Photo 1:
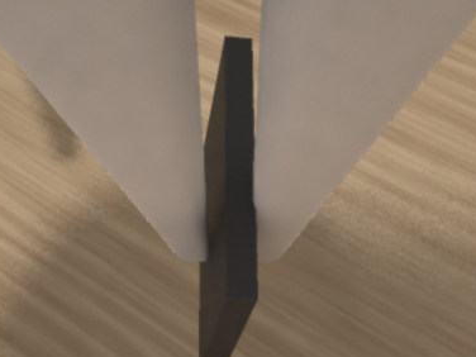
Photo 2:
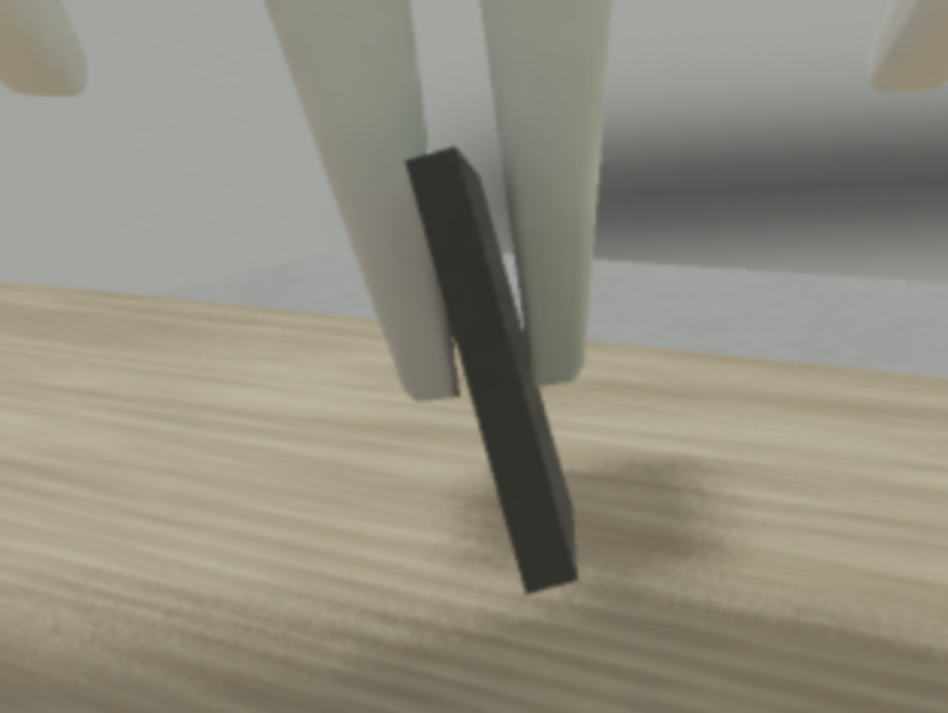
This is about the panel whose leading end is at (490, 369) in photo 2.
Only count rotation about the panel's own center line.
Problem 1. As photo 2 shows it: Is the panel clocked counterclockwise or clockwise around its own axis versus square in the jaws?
counterclockwise
